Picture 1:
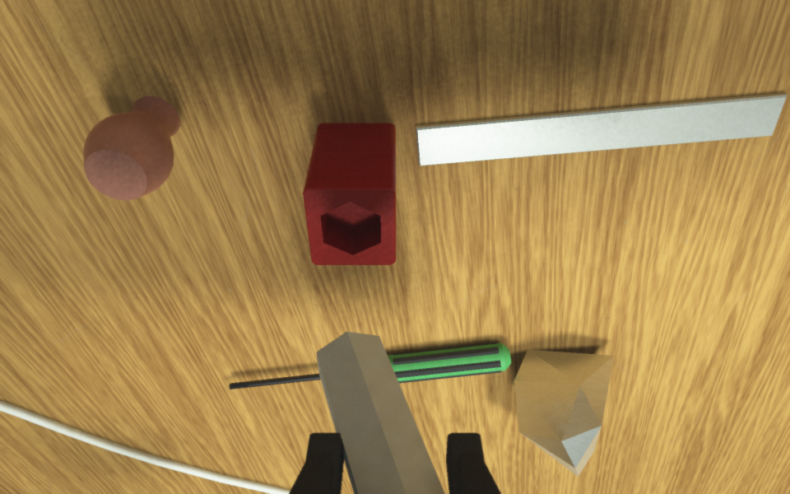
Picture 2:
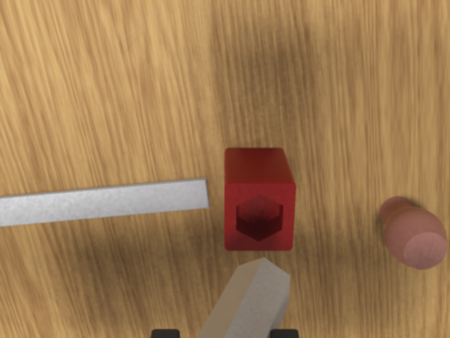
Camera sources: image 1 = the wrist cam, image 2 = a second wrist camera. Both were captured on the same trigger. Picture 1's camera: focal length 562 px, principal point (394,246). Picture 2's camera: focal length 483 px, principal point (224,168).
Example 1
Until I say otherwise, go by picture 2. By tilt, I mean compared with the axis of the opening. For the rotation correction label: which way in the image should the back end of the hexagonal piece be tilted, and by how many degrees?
Right, 19°
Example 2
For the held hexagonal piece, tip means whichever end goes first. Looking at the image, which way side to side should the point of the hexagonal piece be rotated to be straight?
Left
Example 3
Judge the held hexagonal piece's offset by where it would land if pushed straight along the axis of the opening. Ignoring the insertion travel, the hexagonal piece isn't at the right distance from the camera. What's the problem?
It's too close to the camera.
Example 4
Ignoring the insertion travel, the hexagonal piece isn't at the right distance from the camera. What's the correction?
Move it farther from the camera.
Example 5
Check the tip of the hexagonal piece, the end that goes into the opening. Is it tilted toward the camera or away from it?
Away from it
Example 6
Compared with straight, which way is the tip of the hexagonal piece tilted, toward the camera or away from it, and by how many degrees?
Away from the camera, 3°
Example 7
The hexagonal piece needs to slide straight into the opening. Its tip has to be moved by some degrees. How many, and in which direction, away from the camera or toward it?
3 degrees, toward the camera.
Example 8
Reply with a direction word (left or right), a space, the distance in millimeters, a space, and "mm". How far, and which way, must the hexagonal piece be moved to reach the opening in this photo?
right 1.3 mm
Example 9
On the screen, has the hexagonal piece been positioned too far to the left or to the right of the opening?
It has been positioned too far to the left.
